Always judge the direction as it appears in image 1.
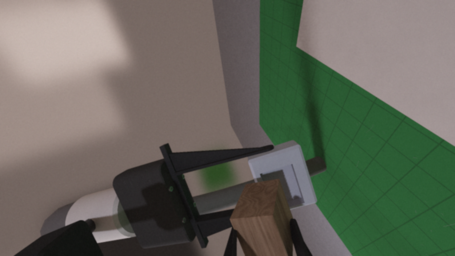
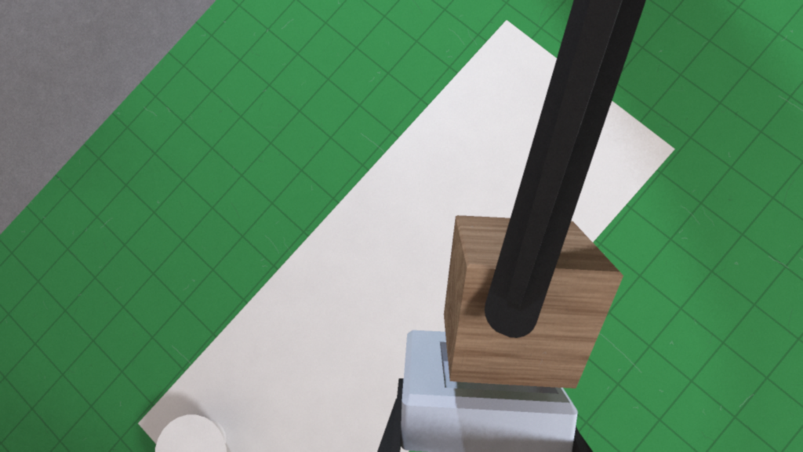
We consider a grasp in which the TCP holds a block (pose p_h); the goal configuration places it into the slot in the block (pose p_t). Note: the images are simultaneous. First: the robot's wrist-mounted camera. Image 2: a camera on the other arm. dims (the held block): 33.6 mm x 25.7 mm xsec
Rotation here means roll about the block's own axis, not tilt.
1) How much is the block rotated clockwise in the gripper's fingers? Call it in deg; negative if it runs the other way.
-26

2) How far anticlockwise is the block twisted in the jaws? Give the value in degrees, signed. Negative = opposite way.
26
